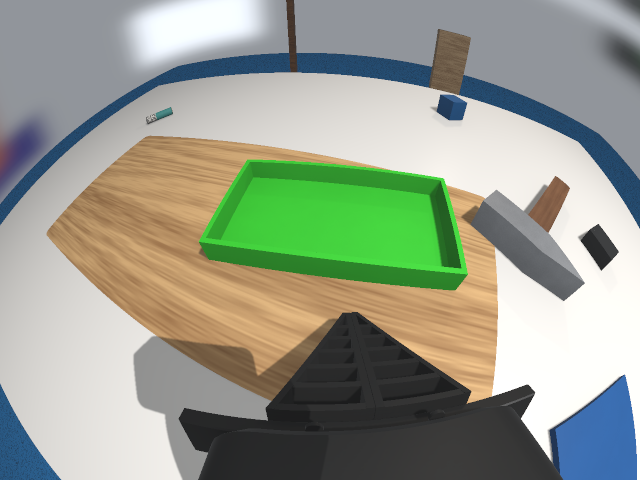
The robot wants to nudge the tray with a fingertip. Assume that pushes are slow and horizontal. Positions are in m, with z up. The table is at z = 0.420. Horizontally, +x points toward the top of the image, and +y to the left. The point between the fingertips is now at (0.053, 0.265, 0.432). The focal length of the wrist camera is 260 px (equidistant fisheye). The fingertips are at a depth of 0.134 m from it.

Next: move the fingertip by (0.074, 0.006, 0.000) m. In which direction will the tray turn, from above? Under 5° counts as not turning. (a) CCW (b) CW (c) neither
c
